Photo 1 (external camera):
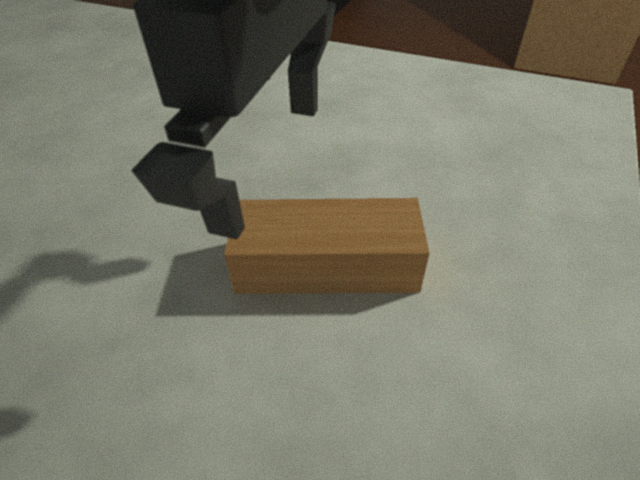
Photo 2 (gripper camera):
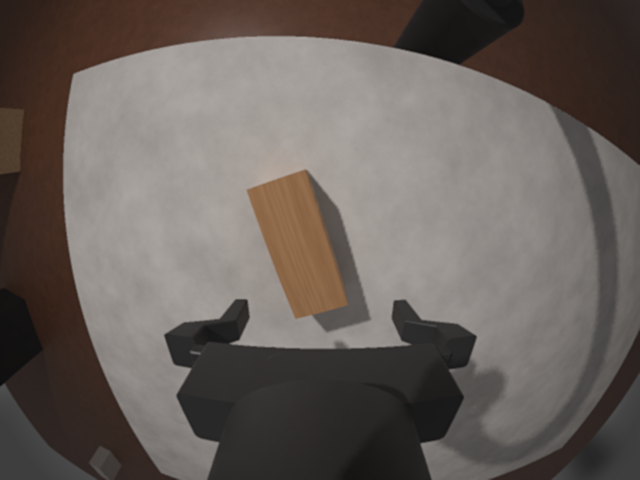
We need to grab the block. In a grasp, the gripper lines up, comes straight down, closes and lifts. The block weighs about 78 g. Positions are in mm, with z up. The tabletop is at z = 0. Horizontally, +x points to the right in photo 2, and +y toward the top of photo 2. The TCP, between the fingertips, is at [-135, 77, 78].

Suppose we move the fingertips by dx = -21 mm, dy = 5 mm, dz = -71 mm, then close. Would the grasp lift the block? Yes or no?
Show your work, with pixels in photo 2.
Open fingertips: [245, 259] and [344, 260]
Their height above the table: 7 mm
Way in: clear.
The fingers overlap it by 25 mm from their tips.
Width at the pads: 43 mm
Once gripped, the pads press on it about 10° from head-on.
Weight: about 78 g
Center of mass: [300, 244], 16 mm horizontally from the middle of where it's gripped
The pads can hold that.
Answer: Yes
